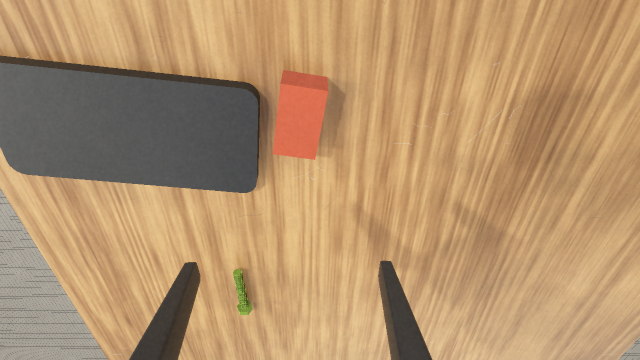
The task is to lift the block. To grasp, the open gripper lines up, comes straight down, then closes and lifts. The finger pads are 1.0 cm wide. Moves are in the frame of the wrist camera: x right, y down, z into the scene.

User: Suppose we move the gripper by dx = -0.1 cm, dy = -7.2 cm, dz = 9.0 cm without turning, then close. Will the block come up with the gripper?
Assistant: Yes

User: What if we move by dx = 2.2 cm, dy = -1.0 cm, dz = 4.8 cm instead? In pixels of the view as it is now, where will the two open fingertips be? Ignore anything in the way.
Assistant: (275, 225) and (407, 224)

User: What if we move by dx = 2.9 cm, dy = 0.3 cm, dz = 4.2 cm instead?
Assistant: (288, 253) and (425, 253)

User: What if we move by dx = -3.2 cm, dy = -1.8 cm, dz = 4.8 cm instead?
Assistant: (164, 209) and (297, 208)

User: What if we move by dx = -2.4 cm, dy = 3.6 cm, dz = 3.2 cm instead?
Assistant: (169, 333) and (314, 332)

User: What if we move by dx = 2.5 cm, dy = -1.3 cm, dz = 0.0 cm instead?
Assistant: (267, 232) and (447, 231)

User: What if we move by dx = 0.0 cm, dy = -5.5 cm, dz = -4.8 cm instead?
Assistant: (131, 81) and (411, 80)

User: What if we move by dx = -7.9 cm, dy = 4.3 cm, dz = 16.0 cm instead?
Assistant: (165, 275) and (247, 275)
